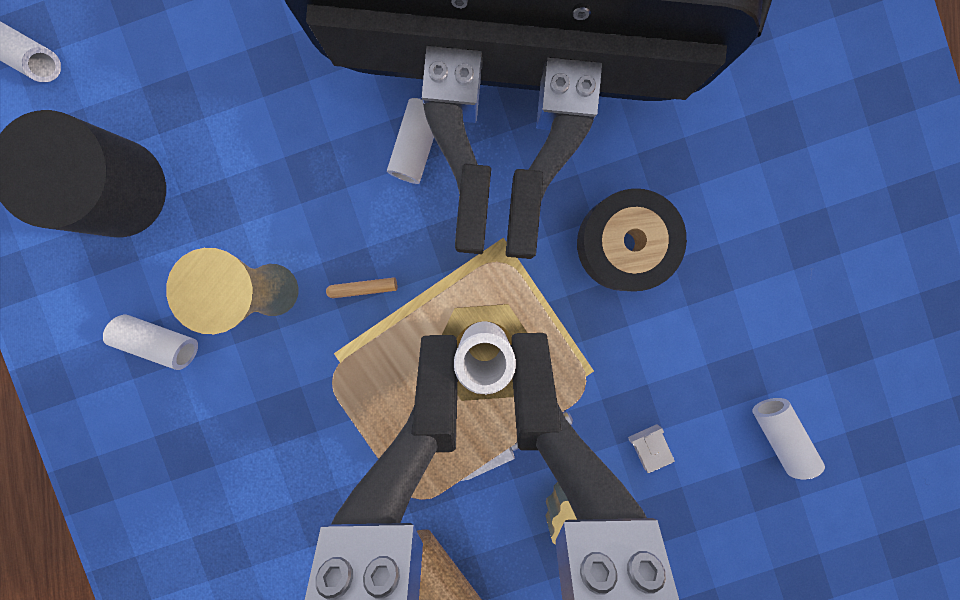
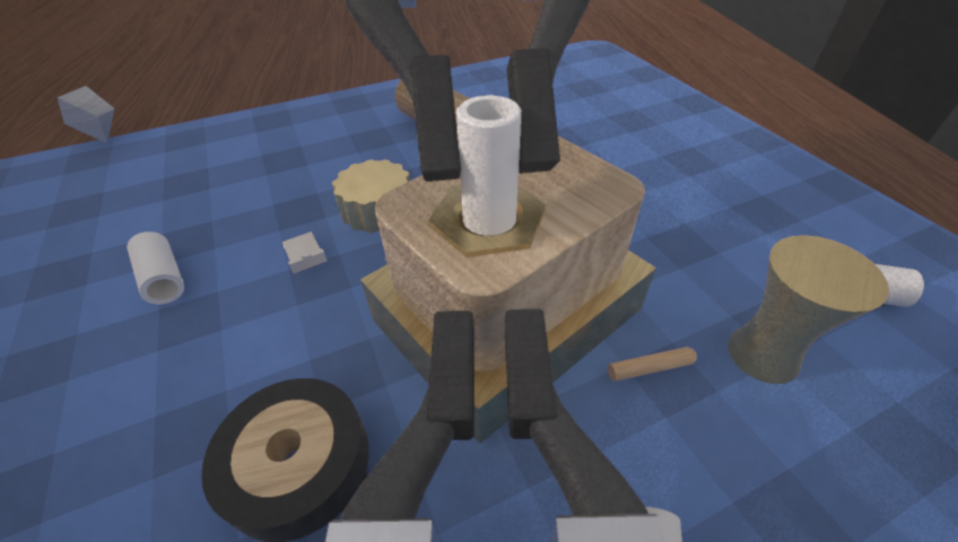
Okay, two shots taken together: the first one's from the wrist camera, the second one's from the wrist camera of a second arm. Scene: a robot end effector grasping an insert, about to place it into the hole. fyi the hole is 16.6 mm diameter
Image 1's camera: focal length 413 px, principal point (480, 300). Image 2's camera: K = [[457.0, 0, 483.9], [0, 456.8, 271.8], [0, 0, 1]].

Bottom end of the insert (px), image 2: (489, 217)
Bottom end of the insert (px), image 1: (484, 344)
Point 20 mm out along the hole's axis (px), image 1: (485, 365)
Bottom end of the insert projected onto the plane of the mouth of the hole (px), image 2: (489, 218)
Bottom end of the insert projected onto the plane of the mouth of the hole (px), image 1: (484, 344)
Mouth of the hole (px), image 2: (488, 212)
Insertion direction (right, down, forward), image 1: [0.01, -0.03, 1.00]
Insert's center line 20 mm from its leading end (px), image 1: (484, 355)

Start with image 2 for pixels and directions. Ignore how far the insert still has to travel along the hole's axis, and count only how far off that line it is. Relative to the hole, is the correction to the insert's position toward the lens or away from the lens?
Away from the lens
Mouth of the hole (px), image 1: (484, 352)
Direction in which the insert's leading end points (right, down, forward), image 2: [0.01, 0.69, 0.72]

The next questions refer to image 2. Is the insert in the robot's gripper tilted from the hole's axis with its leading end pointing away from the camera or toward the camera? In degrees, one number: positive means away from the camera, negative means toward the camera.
0.0

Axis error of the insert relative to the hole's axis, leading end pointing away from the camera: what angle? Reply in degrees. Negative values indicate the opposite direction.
0.0
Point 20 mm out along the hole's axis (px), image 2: (487, 148)
